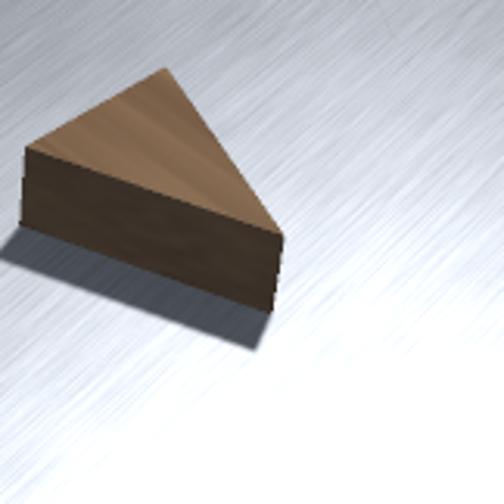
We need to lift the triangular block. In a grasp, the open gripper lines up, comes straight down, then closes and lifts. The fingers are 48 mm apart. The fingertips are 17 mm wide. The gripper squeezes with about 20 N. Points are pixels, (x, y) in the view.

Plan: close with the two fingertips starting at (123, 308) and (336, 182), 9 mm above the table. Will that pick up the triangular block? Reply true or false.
true
